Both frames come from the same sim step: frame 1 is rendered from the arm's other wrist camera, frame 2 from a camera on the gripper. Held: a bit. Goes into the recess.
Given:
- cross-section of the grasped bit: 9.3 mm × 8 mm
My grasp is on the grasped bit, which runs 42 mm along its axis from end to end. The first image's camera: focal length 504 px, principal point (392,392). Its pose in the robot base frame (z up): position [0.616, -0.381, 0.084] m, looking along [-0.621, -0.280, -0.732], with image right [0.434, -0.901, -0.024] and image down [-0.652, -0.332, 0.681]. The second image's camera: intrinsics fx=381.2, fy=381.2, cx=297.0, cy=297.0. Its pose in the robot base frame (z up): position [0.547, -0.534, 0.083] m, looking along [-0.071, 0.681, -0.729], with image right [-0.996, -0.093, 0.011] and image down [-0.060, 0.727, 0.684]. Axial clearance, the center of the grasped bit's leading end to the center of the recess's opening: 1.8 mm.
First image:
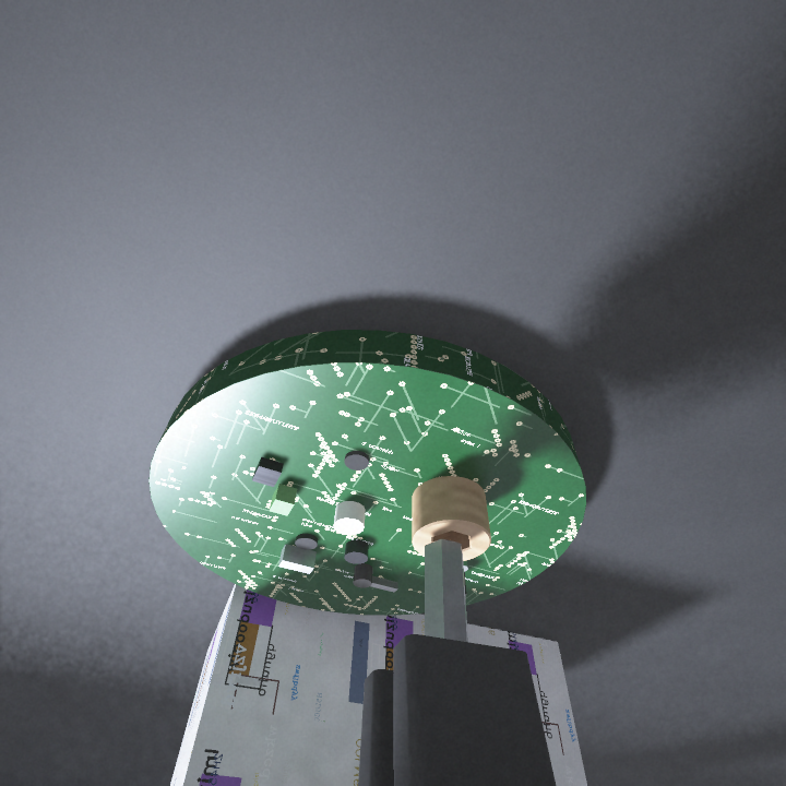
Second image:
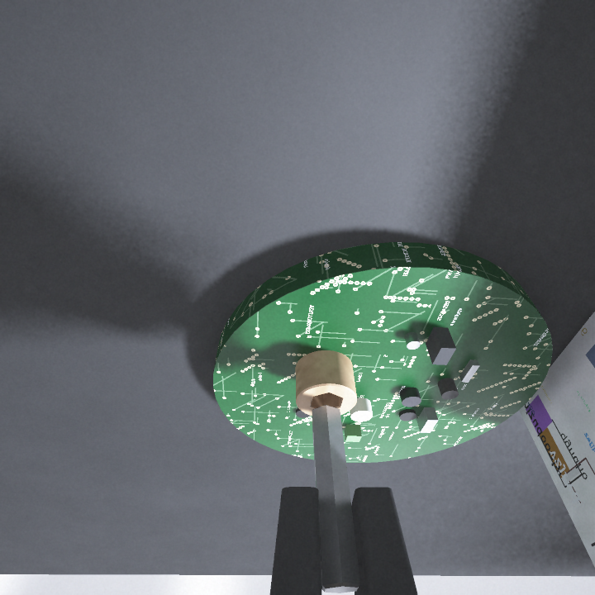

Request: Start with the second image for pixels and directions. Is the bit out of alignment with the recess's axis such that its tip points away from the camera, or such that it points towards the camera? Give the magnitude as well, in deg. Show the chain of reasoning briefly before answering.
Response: Tip at (325,411)
30 mm back along its center line: (335,527)
If it were straight, that would be at (333,527)
The difference has a component of 0.6 px away from the camera
At about 1.34 px/mm, that's 0.6 / 1.34 = 0.4 mm
Its rear end leans asin(0.4 / 30) = 1° that way, so its tip points towards the camera
Answer: towards, 1°
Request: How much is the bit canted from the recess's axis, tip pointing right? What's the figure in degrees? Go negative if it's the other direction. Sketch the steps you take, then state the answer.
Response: Tip at (325,411)
30 mm back along its center line: (335,527)
If it were straight, that would be at (333,527)
The difference has a component of 1.9 px right
At about 4.25 px/mm, that's 1.9 / 4.25 = 0.4 mm
Its rear end leans asin(0.4 / 30) = 1° that way, so its tip points left
Answer: -1
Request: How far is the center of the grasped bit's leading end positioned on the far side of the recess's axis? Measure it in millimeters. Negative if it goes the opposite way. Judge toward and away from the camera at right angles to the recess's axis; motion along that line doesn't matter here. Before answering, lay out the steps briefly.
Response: The second image: tip at (325,411), recess at (326,402)
The first image: tip at (443,547), recess at (451,543)
Let g be the gap along the axis, d the offset away from the second image's camera, and s the offset to the right in the second image
s ≈ -0.5 mm
In the second image it looks 2.7 mm out along the axis: 0.85 g + 0.52 d = 2.7
In the first image it looks -1.8 mm across the axis (right is positive): -0.93 d - 0.37 s = -1.8
Solving: g = 1.9 mm, d = 2.1 mm
Answer: +2.1
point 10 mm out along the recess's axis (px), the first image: (454,585)
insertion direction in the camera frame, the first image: [0.02, -0.68, 0.73]
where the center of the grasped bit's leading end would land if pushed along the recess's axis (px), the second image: (325,406)
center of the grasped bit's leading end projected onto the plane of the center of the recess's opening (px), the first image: (443,540)
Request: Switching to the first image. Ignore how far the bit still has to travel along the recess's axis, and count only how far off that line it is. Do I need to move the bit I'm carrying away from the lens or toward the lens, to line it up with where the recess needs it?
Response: I need to move it away from the lens.
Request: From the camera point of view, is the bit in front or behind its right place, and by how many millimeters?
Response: In front, 1.3 mm
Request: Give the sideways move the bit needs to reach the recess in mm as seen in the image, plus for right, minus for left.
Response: +1.8 mm
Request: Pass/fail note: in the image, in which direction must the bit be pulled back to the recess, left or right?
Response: Right
